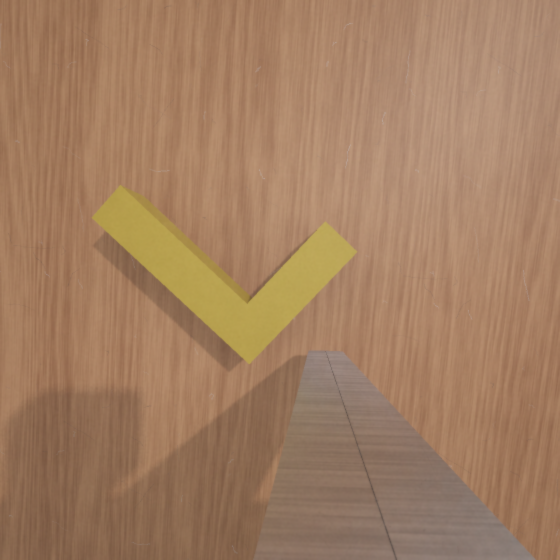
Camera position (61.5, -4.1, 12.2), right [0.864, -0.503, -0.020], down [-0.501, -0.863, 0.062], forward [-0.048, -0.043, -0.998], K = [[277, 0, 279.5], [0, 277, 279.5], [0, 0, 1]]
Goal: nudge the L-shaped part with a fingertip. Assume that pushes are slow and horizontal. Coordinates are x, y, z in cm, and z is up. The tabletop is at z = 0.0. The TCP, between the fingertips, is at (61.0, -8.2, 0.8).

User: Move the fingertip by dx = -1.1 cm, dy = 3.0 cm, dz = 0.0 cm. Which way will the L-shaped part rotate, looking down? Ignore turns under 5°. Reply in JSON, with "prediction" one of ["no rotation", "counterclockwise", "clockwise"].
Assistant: {"prediction": "no rotation"}

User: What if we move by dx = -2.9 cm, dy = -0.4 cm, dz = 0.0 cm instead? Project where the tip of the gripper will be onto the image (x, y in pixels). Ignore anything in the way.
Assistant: (269, 395)
